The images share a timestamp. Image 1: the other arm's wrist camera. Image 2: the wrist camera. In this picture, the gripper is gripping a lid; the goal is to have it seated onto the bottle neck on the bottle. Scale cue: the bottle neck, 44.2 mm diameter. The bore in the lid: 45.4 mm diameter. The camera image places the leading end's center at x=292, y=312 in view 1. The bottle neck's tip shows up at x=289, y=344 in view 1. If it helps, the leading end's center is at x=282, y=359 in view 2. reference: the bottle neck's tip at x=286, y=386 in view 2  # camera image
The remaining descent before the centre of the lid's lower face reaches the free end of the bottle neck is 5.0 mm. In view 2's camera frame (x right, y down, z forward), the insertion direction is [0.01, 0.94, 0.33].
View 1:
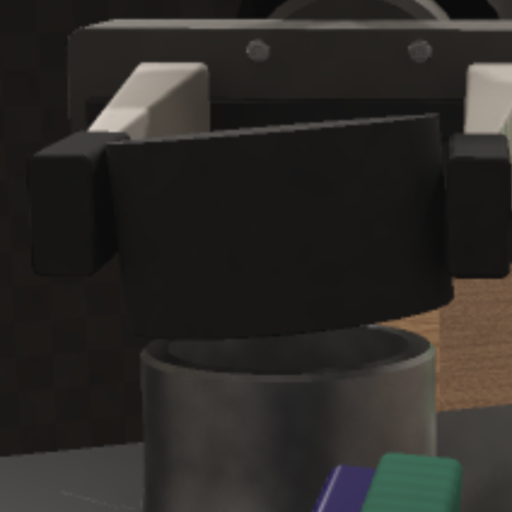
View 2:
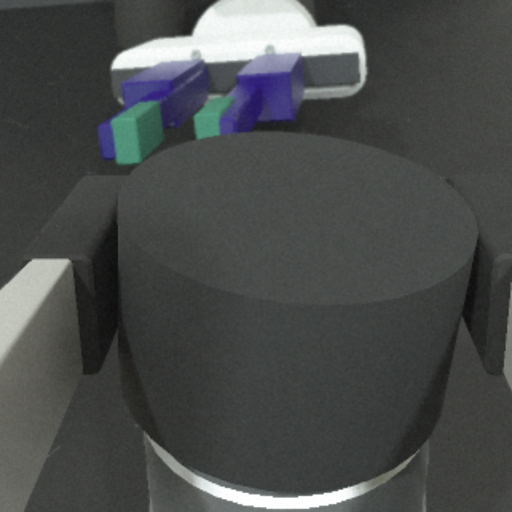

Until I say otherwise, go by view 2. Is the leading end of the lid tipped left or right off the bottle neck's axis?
Left

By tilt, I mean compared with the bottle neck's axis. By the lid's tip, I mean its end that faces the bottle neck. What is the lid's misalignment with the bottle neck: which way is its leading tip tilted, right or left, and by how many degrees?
Left, 5 degrees

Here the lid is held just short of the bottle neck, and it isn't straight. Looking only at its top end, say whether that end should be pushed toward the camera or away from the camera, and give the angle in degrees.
Away from the camera, 2°

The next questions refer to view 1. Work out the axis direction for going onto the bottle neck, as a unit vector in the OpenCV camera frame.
[0.00, 0.98, 0.21]

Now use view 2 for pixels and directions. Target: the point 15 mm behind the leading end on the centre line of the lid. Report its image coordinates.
x=290, y=275

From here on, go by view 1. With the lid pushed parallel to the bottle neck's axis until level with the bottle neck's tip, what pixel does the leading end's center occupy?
x=293, y=345

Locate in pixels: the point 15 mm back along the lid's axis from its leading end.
x=282, y=213

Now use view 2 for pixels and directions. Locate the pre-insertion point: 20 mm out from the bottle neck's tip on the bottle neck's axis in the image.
x=285, y=272

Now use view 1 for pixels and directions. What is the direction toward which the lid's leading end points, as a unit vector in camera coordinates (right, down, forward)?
[0.08, 0.98, 0.17]

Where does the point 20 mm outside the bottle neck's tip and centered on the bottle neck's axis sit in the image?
x=286, y=213

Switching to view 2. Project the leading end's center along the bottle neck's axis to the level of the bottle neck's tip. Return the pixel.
x=282, y=386
